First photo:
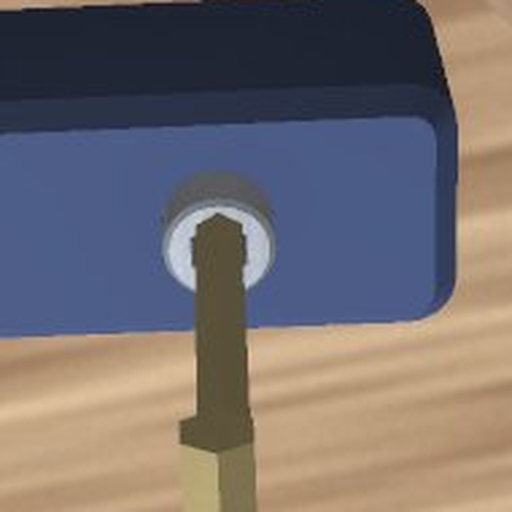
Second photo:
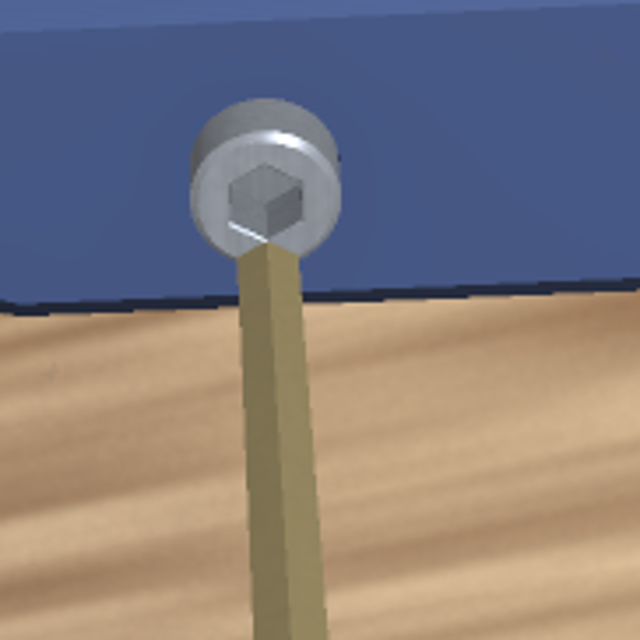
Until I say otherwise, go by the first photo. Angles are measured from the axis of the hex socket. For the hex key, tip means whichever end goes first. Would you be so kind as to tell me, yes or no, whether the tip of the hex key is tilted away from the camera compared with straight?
Yes
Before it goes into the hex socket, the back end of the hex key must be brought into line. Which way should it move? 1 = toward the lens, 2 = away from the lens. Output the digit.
2
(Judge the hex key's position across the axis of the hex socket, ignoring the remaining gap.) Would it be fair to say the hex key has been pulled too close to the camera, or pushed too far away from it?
pulled
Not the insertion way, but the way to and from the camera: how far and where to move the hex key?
2.6 mm farther from the camera
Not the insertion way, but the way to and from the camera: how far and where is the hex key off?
2.6 mm too close to the camera
